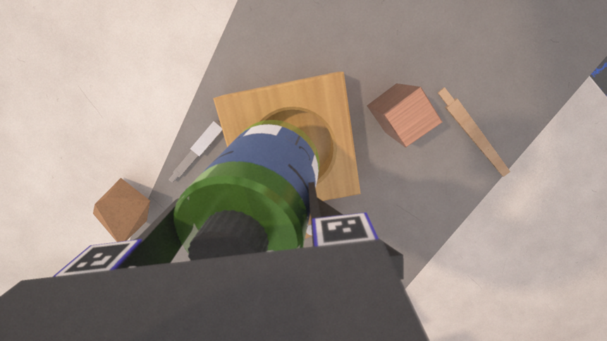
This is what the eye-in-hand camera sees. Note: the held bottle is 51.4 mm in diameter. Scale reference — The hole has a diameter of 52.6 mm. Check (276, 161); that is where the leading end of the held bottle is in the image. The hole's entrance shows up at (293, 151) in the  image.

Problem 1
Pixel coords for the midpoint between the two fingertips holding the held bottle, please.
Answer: (250, 200)
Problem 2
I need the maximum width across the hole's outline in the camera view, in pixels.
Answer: 81 px
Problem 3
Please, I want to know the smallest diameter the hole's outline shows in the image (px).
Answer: 78 px
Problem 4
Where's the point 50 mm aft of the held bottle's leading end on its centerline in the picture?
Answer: (251, 209)
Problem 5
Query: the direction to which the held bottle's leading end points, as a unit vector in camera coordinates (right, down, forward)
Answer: [0.14, -0.45, 0.88]
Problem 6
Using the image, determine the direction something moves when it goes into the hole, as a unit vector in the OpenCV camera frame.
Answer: [-0.01, -0.33, 0.94]
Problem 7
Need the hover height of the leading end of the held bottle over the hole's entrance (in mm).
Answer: 17.0 mm
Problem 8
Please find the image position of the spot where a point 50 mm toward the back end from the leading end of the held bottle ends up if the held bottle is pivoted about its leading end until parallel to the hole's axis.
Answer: (267, 196)
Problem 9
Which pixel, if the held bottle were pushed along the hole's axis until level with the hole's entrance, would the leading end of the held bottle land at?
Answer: (278, 153)
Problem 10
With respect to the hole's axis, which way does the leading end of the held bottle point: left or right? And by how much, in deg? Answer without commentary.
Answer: right, 7.1°
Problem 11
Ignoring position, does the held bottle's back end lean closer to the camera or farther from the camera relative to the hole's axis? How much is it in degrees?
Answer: farther, 9.2°
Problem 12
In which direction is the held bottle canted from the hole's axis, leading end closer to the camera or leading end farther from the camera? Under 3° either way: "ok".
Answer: closer
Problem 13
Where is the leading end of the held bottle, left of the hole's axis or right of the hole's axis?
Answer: left
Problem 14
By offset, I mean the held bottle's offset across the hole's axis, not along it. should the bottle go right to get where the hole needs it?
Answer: yes
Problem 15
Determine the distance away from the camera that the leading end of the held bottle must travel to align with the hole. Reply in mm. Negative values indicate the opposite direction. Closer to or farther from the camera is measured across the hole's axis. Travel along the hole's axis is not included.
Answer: -3.0
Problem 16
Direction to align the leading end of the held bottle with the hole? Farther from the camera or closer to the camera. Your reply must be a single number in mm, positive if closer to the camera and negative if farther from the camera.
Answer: 3.0
